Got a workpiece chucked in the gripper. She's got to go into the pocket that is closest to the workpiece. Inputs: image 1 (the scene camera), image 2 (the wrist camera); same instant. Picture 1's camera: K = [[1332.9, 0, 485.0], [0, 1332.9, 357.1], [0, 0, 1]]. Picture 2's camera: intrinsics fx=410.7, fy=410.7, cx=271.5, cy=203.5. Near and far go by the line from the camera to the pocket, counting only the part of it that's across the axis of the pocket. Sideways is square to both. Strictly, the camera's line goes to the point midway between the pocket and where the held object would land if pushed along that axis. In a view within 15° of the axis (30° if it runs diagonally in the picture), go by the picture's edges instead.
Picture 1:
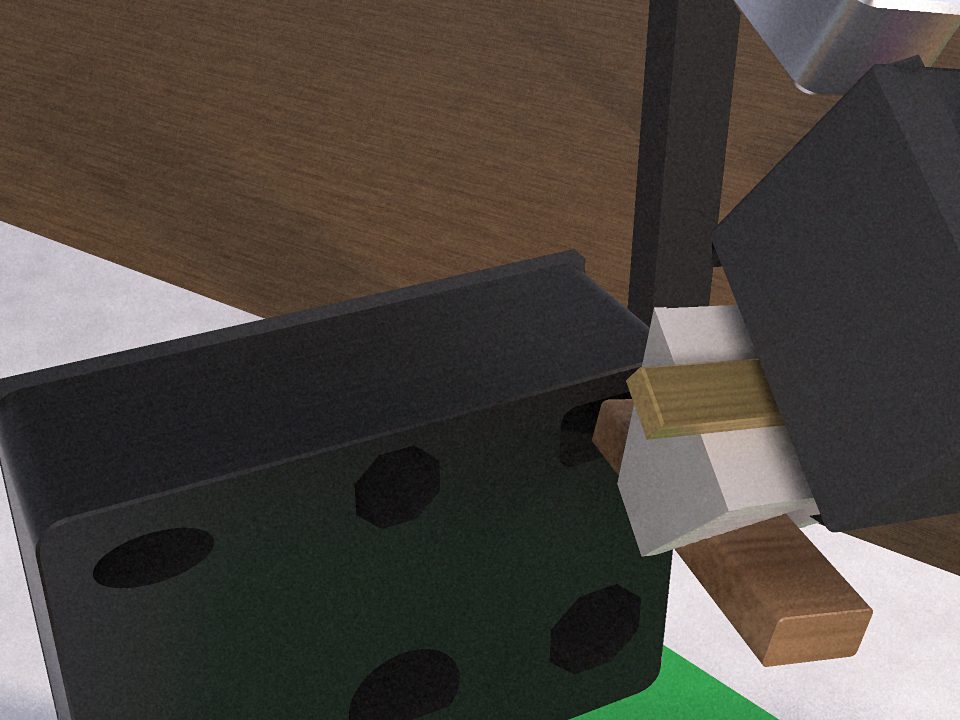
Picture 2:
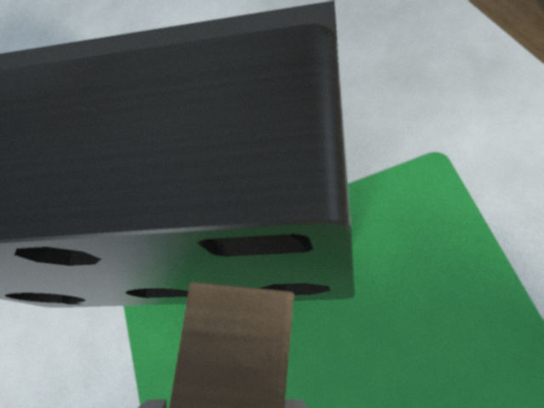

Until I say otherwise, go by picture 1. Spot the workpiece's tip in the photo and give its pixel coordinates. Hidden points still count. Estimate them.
(637, 419)
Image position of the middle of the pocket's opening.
(609, 426)
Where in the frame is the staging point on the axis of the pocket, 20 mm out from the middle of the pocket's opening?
(652, 468)
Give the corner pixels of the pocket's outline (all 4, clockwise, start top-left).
(561, 410), (659, 383), (654, 442), (558, 470)
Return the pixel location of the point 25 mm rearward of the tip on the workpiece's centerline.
(686, 478)
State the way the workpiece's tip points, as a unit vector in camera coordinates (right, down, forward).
[-0.35, -0.49, 0.80]
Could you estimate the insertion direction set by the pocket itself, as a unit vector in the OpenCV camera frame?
[-0.45, -0.47, 0.76]
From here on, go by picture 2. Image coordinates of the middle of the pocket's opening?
(256, 246)
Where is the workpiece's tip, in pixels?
(243, 290)
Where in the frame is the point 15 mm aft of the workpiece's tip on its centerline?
(234, 360)
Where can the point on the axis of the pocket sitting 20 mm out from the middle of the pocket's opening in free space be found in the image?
(255, 325)
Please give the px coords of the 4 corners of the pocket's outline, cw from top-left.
(192, 239), (307, 232), (314, 252), (215, 257)
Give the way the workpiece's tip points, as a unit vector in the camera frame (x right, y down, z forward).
[0.10, -0.94, 0.34]
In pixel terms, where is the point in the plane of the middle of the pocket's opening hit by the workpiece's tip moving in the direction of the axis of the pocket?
(244, 235)
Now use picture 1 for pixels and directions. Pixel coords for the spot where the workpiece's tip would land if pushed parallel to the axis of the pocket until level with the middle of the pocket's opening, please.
(609, 393)
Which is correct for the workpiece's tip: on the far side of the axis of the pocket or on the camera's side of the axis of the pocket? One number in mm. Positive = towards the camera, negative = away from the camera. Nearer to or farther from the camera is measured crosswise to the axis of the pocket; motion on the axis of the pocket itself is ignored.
8.3
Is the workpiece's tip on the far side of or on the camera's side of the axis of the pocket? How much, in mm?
8.3 mm to the camera's side
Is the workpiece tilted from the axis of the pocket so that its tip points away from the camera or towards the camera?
Away
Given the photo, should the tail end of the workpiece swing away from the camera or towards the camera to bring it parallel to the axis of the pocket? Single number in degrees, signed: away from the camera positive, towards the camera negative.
4
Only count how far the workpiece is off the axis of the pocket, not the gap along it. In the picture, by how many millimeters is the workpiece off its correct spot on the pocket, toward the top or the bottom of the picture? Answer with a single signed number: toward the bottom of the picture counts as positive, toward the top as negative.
-6.1 mm
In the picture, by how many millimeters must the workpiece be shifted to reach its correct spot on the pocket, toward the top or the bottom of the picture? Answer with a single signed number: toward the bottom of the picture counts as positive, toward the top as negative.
+6.1 mm
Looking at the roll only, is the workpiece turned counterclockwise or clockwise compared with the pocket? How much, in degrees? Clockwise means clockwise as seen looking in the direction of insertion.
11° clockwise
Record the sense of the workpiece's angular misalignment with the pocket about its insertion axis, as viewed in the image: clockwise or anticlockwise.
clockwise
